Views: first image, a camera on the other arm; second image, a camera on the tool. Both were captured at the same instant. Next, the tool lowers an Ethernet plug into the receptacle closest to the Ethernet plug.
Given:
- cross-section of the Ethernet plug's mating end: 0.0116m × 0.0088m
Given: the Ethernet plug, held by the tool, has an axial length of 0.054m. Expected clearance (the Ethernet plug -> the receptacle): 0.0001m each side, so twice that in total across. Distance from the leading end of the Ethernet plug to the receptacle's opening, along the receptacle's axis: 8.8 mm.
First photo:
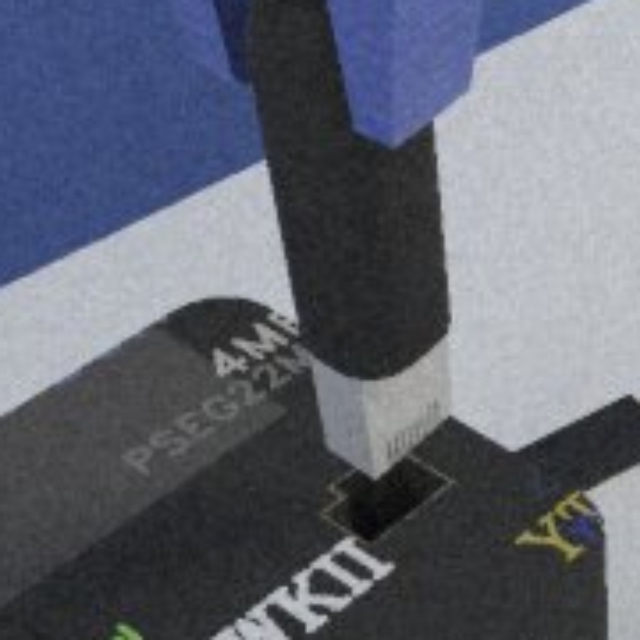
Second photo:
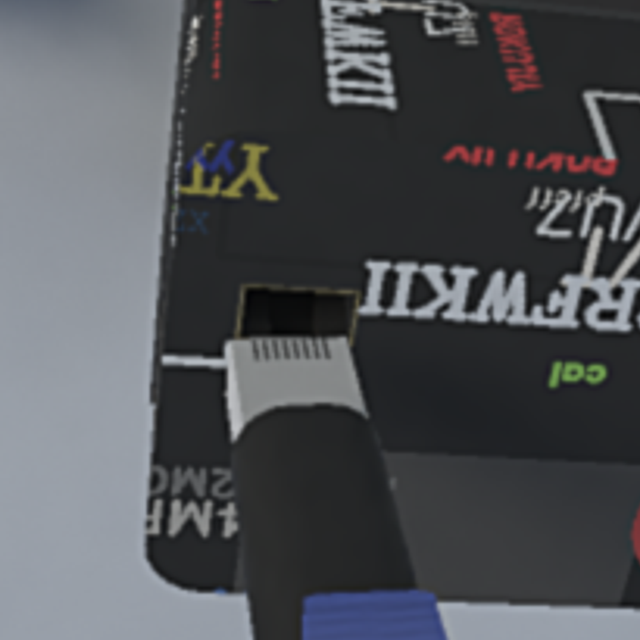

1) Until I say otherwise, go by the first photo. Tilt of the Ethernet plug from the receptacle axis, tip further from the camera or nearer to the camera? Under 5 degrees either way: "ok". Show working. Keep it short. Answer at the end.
If it were straight, the Ethernet plug would be seen about 48° from end-on
It's seen about 41° from end-on
Its tail end leans 48 - 41 = 7° nearer to the camera, so its tip points further from the camera
Answer: Further
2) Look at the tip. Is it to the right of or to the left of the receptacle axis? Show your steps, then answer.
Tip at x=391, y=430, receptacle at x=387, y=498
Gap along the axis ≈ 8.8 mm
Pushed straight in, it lands at x=400, y=492
Its miss has a component of 13.7 px to the right
Scale that way ≈ 9.64 px/mm
Offset = 13.7 / 9.64 = 1.4 mm
Answer: Right
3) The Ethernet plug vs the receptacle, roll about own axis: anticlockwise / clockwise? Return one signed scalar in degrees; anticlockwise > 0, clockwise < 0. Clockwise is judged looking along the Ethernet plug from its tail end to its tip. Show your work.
Across its tip, its midline runs from x=351, y=465 to x=429, y=397
Matched to the receptacle, that would run from x=349, y=464 to x=431, y=398
So it's rolled about 2° anticlockwise
Answer: 2
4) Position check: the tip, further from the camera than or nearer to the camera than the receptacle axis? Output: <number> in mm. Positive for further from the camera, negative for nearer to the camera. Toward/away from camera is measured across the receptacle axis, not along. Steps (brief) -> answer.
The first photo: tip at x=391, y=430, receptacle at x=387, y=498
The second photo: tip at x=286, y=365, receptacle at x=297, y=315
Let g be the gap along the axis, d the offset away from the first photo's camera, and s the offset to the right in the first photo
s ≈ 1.4 mm
In the first photo it looks 6.7 mm out along the axis: 0.72 g + 0.69 d = 6.7
In the second photo it looks -1.4 mm across the axis (right is positive): -0.73 d - 0.68 s = -1.4
Solving: g = 8.7 mm, d = 0.6 mm
Answer: 0.6
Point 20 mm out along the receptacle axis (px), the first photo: x=363, y=350
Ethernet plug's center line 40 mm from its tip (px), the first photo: x=347, y=116
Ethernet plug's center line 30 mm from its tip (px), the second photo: x=325, y=563
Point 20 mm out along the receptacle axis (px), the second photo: x=303, y=446
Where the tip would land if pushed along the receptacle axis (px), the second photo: x=284, y=311
